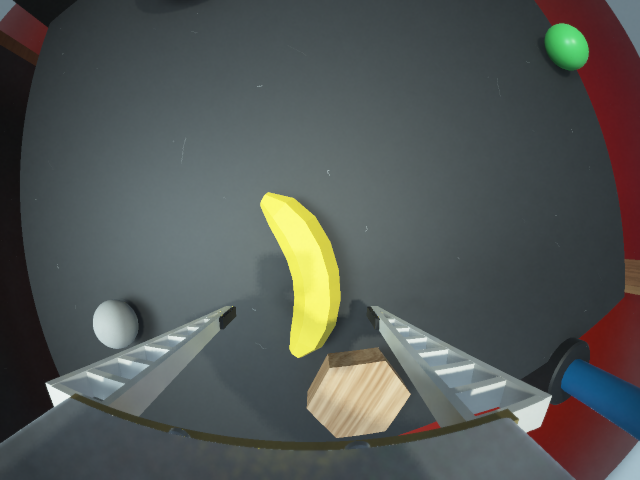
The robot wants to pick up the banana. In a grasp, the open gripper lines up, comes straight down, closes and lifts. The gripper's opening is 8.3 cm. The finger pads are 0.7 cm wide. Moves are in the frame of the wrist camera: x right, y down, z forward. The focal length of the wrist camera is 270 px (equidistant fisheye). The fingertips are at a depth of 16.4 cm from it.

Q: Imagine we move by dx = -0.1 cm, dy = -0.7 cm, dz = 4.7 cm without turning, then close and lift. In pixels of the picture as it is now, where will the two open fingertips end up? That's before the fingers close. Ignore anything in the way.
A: [251, 287] and [355, 287]

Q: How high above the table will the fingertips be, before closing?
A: 0.3 cm

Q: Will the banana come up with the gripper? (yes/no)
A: yes

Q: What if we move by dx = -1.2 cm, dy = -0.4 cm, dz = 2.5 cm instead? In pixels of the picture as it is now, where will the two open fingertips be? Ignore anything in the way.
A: [230, 296] and [343, 296]

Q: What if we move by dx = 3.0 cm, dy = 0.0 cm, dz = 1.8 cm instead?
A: [285, 306] and [403, 303]
